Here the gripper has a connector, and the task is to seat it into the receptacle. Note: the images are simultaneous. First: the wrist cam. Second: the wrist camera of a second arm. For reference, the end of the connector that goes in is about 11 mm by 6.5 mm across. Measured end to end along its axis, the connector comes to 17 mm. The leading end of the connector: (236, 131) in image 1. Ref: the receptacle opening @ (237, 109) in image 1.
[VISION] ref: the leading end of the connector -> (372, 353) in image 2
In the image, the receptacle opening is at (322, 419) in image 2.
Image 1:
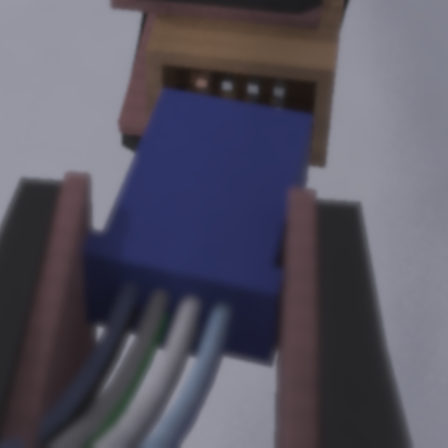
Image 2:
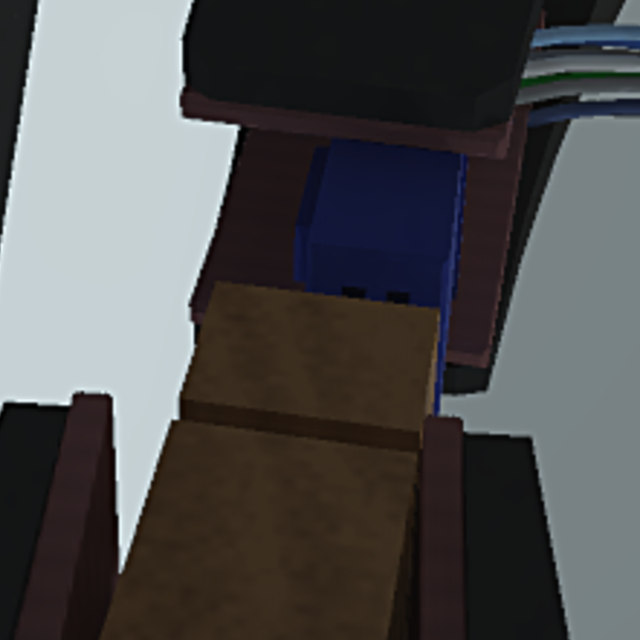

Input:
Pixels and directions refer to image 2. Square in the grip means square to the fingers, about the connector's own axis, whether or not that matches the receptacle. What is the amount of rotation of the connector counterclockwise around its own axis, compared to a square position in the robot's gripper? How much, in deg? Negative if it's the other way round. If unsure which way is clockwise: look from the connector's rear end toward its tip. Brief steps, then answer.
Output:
Across its tip, its midline runs from (302, 345) to (442, 361)
Square in the fingers, that would run from (302, 346) to (442, 360)
So it's rolled about 0°
Final answer: 0

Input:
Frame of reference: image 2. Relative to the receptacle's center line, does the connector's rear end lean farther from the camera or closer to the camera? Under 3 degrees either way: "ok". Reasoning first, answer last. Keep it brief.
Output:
Tip at (372, 353)
10 mm back along its center line: (390, 242)
If it were straight, that would be at (397, 228)
The difference has a component of 14.9 px farther from the camera
At about 15.66 px/mm, that's 14.9 / 15.66 = 1.0 mm
Its rear end leans asin(1.0 / 10) = 6° that way, so its tip points closer to the camera
Final answer: Farther

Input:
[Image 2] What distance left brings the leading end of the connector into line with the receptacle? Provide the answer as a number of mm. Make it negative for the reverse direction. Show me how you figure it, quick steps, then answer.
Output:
Tip at (372, 353), receptacle at (322, 419)
Gap along the axis ≈ 4.4 mm
Pushed straight in, it lands at (359, 416)
Its miss has a component of 34.7 px right
Scale that way ≈ 22.46 px/mm
Offset = 34.7 / 22.46 = 1.5 mm
Final answer: 1.5

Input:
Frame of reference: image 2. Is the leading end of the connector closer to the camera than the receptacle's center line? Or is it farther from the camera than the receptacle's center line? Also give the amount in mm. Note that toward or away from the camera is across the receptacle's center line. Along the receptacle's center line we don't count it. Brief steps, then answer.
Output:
Image 2: tip at (372, 353), receptacle at (322, 419)
Image 1: tip at (236, 131), receptacle at (237, 109)
Let g be the gap along the axis, d the offset away from image 2's camera, and s the offset to the right in image 2
s ≈ 1.5 mm
In image 2 it looks 3.5 mm out along the axis: 0.68 g - 0.74 d + 0.01 s = 3.5
In image 1 it looks 0.3 mm across the axis (right is positive): -0.97 d - 0.25 s = 0.3
Solving: g = 4.4 mm, d = -0.7 mm
Final answer: Closer, 0.7 mm
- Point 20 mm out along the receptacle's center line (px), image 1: (196, 309)
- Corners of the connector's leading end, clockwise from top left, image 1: (163, 85), (313, 112), (308, 177), (164, 150)
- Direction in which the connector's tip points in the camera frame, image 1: [0.30, -0.57, 0.77]
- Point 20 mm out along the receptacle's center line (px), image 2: (379, 170)
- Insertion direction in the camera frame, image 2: [-0.23, 0.51, -0.83]
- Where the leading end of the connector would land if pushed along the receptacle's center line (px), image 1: (244, 94)
